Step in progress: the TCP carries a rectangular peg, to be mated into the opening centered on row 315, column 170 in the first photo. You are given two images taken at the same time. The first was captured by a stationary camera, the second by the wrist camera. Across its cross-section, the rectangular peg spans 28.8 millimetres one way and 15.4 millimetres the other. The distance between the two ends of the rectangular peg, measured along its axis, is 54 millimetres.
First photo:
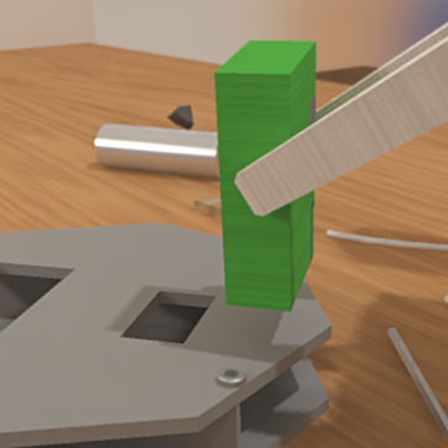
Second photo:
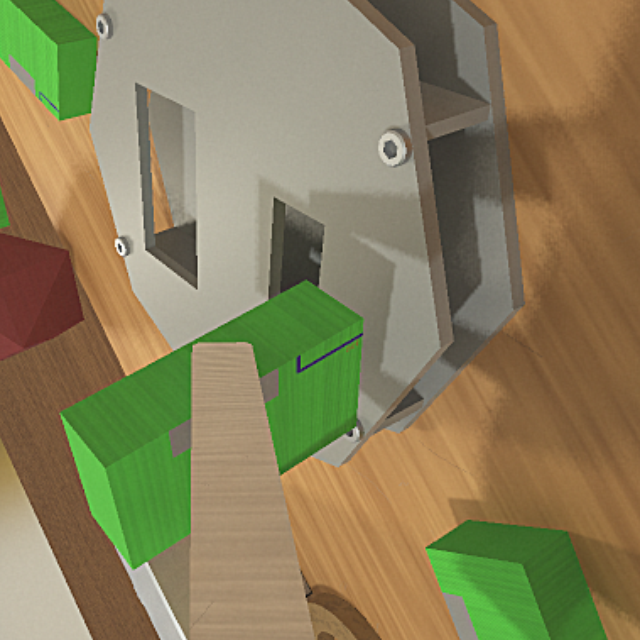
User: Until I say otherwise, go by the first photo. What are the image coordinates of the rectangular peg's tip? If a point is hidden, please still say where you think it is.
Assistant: [271, 279]
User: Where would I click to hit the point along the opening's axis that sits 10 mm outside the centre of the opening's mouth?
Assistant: [168, 280]
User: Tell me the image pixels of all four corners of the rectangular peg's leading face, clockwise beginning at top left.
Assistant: [255, 250], [313, 255], [290, 312], [225, 305]
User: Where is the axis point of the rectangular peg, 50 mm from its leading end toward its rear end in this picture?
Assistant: [268, 75]
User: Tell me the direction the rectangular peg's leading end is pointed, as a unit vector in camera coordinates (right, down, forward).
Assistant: [0.05, 0.86, 0.50]
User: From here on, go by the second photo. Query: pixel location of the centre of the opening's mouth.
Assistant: [293, 270]
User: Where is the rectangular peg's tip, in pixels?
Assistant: [332, 355]
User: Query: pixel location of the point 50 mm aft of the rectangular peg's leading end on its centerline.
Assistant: [117, 482]
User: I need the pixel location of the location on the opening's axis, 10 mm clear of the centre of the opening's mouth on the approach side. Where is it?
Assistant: [259, 284]
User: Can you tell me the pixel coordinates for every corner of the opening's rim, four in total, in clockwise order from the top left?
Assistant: [273, 196], [324, 225], [313, 341], [267, 308]
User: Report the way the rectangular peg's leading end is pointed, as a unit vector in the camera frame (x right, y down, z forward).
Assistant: [0.83, -0.45, 0.35]
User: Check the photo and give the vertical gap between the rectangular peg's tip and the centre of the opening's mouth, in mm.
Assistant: 13 mm
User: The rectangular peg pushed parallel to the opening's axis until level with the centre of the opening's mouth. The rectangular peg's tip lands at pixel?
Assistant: [380, 332]
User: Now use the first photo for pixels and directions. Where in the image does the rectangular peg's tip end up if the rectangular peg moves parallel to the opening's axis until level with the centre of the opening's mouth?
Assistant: [271, 328]
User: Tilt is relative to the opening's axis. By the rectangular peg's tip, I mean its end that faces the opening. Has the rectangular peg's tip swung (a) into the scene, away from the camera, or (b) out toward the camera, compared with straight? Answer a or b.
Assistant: a
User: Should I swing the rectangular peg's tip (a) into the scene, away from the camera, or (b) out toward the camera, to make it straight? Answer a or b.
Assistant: b
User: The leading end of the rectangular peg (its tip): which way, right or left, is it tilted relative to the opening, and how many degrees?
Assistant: Right, 2°
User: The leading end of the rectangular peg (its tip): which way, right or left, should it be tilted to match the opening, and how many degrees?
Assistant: Left, 2°
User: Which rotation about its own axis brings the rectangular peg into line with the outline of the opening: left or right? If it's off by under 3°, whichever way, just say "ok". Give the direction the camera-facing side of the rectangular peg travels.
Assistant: ok
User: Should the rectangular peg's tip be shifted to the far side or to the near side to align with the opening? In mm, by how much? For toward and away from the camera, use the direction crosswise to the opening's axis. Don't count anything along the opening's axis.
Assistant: Far side, 9 mm
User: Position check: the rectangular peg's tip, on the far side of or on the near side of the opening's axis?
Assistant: Near side
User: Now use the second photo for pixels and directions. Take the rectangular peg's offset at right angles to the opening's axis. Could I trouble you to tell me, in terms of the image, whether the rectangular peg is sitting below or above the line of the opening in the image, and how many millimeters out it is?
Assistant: Below, 20 mm
